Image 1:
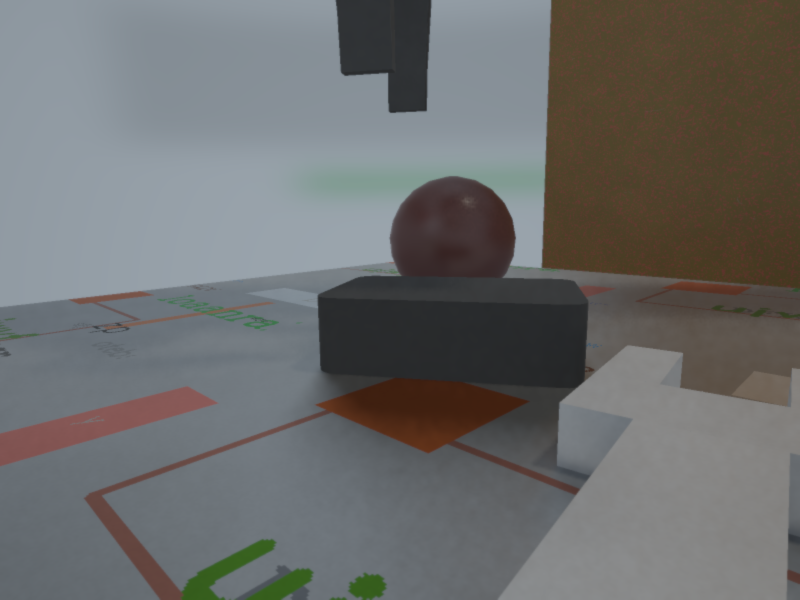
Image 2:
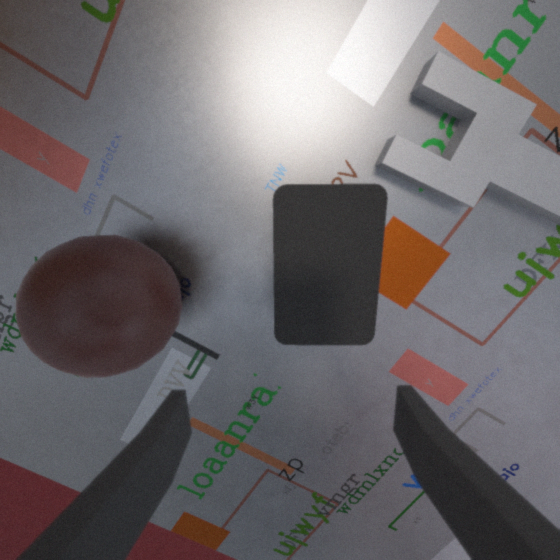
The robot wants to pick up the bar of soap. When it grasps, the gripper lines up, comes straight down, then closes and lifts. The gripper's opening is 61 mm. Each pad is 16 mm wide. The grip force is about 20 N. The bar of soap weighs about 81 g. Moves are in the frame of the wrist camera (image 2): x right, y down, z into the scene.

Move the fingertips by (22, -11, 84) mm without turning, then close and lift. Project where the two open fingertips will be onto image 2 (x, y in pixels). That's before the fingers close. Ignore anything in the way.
(271, 327) and (375, 325)

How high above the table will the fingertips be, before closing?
7 mm

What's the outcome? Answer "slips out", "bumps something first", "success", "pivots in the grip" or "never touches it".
success
